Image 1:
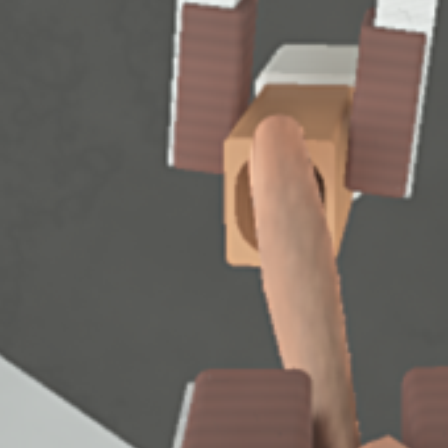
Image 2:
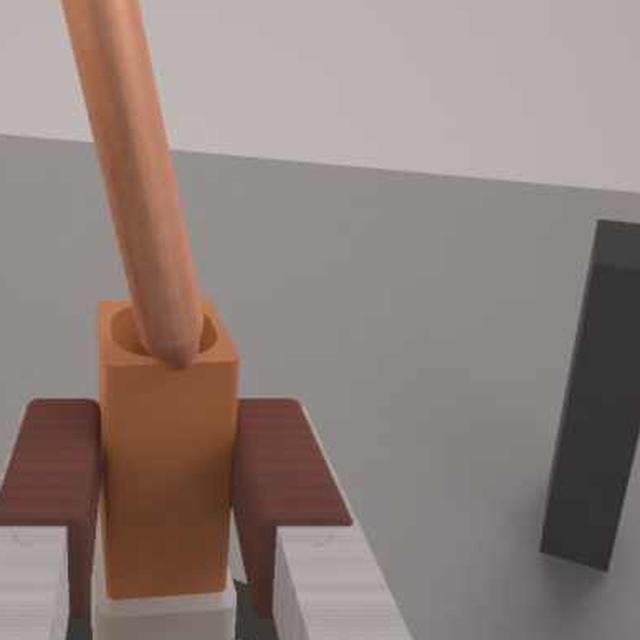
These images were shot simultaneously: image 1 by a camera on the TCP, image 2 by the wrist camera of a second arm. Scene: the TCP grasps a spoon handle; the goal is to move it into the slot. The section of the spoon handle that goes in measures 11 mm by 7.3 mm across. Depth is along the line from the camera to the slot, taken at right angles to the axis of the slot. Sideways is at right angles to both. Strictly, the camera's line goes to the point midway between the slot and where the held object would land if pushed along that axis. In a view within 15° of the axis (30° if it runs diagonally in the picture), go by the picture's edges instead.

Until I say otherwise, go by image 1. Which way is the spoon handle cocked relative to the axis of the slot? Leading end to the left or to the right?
left
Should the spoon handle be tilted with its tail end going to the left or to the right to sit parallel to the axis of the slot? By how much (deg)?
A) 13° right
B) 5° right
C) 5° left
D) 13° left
D
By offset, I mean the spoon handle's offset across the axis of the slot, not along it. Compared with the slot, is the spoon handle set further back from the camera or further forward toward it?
Further forward
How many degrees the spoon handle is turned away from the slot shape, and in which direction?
15° clockwise
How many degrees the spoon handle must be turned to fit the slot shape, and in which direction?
15° counterclockwise
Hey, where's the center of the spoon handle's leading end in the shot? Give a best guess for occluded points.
[274, 140]
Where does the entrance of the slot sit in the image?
[280, 203]
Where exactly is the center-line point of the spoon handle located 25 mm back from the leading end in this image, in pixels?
[286, 205]
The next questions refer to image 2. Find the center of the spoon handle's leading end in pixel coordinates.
[179, 358]
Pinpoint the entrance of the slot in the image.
[162, 328]
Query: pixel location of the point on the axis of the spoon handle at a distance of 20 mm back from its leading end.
[145, 202]
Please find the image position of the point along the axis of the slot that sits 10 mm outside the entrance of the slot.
[164, 258]
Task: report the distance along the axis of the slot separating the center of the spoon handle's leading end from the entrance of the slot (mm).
0.6
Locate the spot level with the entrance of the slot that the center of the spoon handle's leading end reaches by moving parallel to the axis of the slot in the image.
[179, 363]
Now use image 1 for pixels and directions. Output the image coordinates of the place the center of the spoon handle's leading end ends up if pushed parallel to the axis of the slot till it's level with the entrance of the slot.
[275, 139]
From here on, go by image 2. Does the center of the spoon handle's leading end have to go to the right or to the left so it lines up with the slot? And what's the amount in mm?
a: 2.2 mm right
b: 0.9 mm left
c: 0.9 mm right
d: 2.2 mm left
d
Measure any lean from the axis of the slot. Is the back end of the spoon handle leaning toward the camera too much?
No
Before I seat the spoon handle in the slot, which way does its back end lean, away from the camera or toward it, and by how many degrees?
Away from the camera, by 2 degrees.
